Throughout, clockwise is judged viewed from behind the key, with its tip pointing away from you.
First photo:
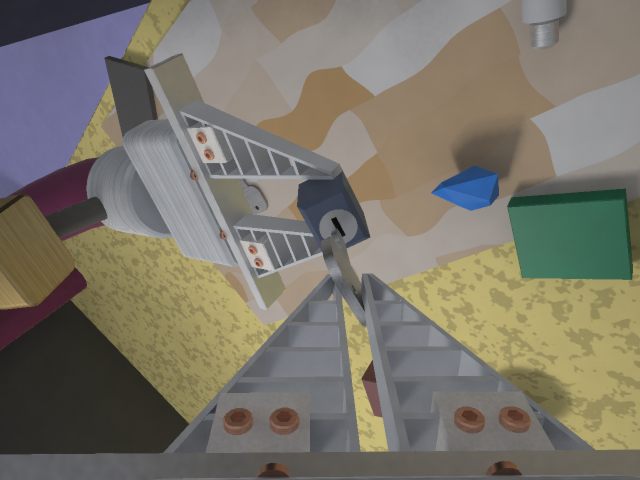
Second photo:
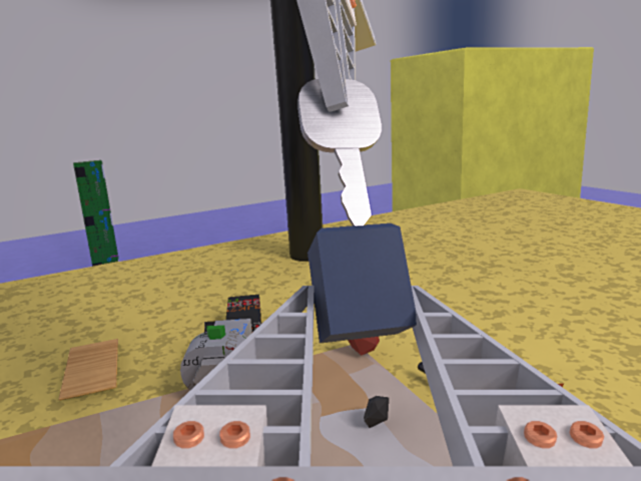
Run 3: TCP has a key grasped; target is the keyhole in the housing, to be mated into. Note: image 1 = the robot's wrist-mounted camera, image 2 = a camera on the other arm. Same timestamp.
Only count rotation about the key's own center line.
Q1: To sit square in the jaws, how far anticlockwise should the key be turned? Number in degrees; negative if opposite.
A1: -30

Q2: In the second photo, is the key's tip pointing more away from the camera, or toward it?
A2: toward

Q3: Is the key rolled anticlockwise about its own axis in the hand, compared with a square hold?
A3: yes
